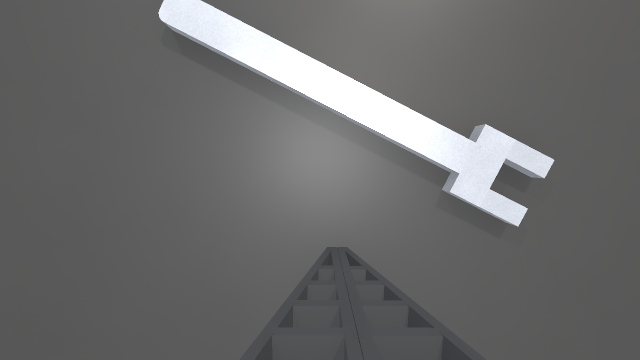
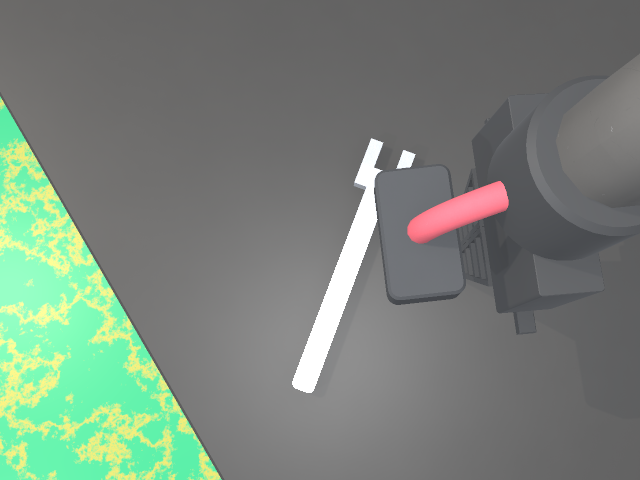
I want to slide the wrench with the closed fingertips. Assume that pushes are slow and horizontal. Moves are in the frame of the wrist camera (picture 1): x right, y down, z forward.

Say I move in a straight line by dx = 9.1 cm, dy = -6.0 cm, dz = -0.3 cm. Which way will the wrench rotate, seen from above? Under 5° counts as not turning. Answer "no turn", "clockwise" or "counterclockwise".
counterclockwise
